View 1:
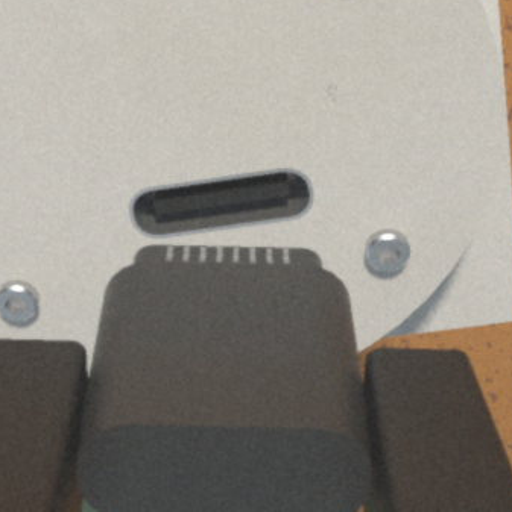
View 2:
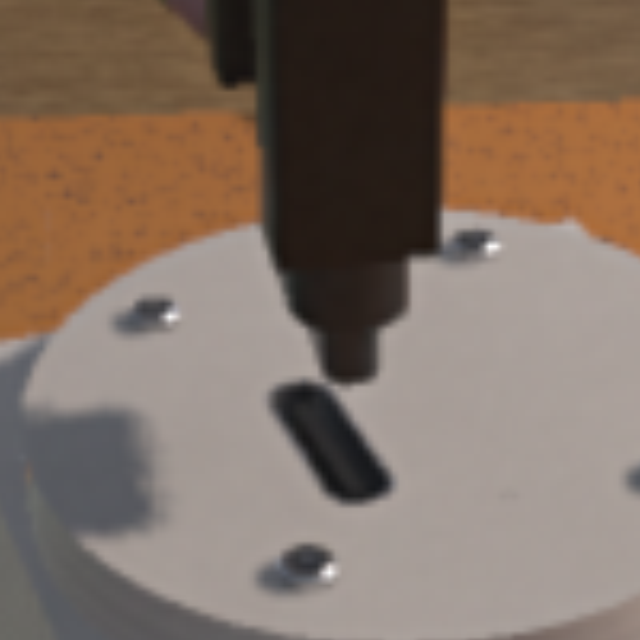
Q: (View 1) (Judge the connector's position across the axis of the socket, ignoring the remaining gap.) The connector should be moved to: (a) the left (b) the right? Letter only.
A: a
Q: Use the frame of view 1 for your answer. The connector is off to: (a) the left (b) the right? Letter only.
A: b
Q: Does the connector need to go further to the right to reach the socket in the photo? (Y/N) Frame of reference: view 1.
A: N
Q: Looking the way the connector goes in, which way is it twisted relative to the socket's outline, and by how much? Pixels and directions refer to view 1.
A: Clockwise, 11°
